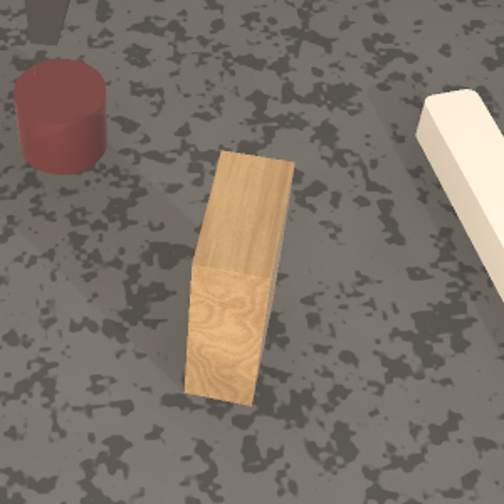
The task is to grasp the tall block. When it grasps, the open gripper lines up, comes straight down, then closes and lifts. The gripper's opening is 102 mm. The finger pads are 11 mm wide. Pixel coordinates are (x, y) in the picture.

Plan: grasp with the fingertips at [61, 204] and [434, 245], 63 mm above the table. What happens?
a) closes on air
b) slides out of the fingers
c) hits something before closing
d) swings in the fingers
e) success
e
